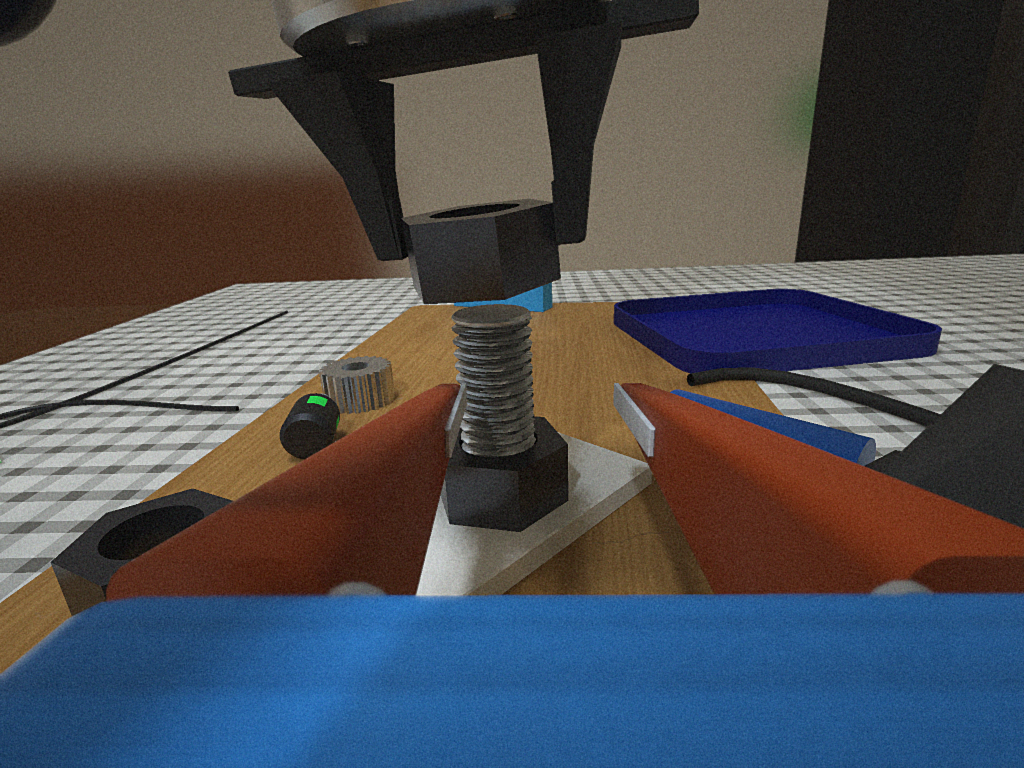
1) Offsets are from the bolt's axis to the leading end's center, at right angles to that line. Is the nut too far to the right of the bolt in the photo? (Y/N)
N
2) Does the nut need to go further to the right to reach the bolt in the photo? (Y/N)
Y
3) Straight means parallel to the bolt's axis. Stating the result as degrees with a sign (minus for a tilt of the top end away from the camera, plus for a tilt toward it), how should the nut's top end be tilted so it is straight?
-3°
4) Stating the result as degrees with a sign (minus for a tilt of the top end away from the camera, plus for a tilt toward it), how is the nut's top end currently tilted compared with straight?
+3°
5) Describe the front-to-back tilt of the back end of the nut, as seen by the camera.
Leaning toward the camera
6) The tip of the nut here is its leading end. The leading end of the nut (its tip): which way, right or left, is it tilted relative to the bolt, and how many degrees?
Right, 5°
